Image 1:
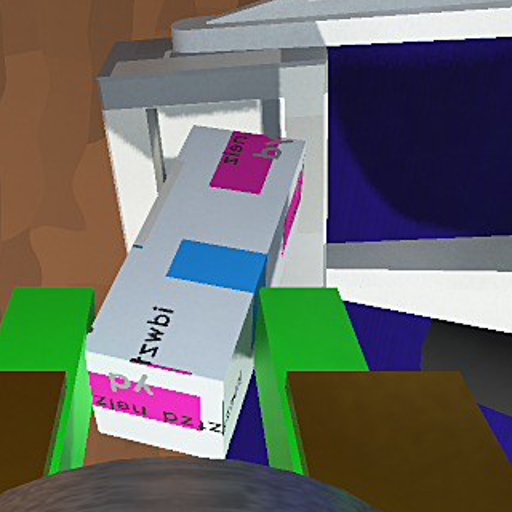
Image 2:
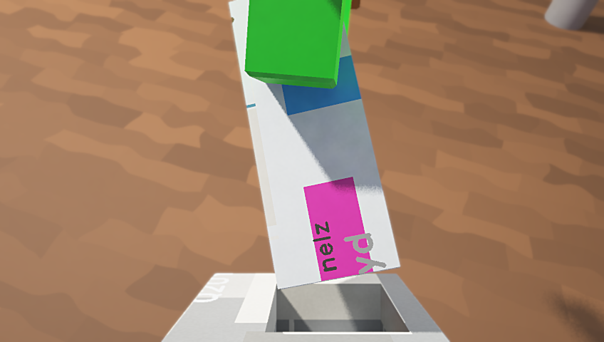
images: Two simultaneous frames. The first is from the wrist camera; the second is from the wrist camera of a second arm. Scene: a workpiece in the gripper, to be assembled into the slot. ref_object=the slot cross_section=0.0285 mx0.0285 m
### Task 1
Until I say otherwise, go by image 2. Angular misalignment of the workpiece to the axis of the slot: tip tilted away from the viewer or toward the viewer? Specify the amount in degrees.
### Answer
toward, 12°
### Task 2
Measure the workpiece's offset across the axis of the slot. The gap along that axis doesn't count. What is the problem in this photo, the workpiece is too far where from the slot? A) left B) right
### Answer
B
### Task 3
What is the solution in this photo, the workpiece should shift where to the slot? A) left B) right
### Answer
A
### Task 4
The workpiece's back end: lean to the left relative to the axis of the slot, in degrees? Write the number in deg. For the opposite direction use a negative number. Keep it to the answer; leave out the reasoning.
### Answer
12
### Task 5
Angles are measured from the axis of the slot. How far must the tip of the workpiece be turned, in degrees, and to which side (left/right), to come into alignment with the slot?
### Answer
12 degrees, left
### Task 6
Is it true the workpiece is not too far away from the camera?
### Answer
Yes
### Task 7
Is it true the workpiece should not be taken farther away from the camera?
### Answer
No
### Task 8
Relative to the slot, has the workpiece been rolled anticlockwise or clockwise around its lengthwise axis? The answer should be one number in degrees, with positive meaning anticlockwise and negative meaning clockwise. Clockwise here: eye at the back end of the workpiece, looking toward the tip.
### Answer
-6
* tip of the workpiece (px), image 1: [247, 179]
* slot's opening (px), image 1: [217, 166]
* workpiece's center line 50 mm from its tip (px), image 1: [175, 358]
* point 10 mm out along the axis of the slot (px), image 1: [214, 187]
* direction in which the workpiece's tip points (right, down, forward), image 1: [0.30, -0.75, 0.59]
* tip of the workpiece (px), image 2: [340, 273]
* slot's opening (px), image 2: [332, 304]
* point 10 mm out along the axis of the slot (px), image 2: [332, 261]
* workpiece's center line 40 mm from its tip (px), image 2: [305, 99]
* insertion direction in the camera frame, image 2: [0.00, 1.00, 0.05]
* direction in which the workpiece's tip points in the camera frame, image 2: [0.19, 0.97, -0.18]
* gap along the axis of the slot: 9.6 mm
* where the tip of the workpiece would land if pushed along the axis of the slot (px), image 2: [340, 316]
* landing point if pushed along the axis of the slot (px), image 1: [249, 159]
